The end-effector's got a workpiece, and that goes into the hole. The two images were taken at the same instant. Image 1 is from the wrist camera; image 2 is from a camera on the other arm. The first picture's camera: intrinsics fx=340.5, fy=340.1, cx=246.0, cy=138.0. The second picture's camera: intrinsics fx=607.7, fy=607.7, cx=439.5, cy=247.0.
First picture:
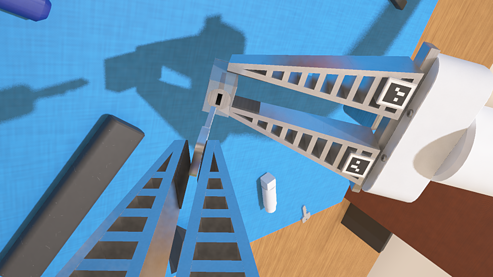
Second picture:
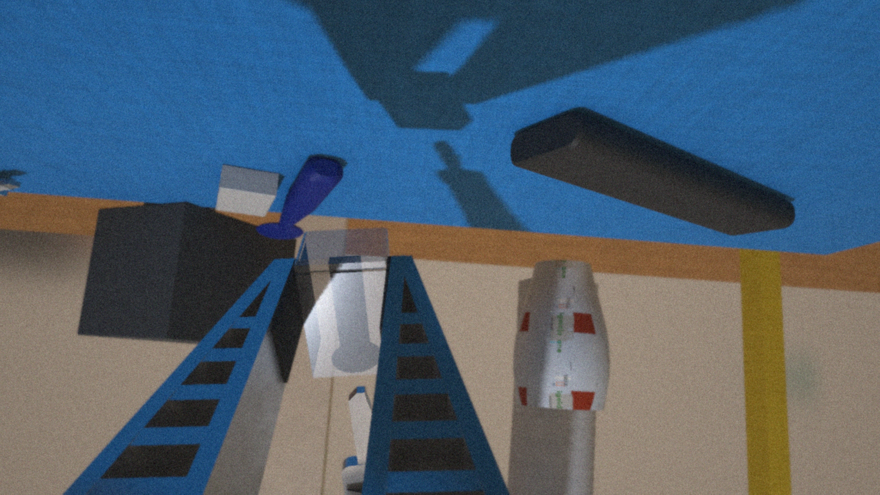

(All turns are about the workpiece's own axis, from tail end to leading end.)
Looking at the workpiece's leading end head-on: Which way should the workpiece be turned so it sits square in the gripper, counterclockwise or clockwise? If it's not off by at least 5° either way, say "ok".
Clockwise
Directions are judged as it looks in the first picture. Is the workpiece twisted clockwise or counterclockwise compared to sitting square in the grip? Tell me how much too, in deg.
16° clockwise
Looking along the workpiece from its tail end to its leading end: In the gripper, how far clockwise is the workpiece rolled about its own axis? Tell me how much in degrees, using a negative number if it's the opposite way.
16
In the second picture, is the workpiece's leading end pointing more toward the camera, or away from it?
Toward
